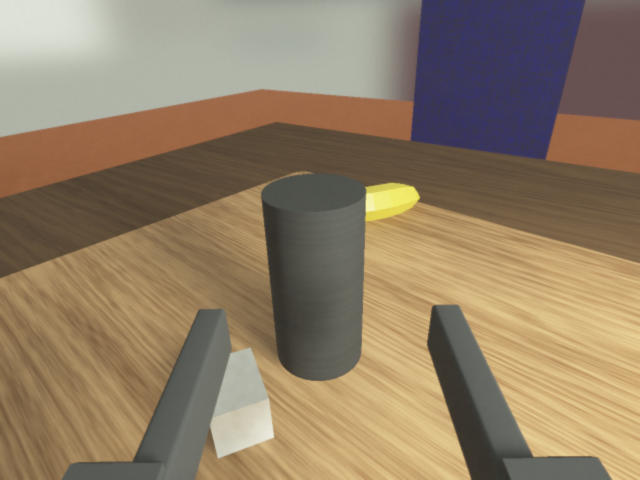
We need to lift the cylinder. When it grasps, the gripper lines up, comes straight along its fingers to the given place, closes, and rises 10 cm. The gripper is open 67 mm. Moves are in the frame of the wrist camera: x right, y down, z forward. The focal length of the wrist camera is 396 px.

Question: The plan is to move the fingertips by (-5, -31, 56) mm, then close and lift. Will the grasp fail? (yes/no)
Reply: no

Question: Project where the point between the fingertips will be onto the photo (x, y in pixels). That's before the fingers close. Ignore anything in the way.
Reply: (315, 235)

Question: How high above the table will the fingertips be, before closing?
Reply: 78 mm

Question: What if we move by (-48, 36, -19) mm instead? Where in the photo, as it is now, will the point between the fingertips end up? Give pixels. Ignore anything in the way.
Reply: (163, 468)

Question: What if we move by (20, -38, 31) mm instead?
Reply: (375, 218)

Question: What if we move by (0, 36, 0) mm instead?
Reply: (328, 435)

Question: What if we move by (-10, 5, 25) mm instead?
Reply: (301, 325)

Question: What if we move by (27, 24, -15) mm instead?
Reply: (421, 417)

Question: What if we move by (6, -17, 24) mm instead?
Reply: (343, 271)

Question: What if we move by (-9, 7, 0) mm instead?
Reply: (302, 347)
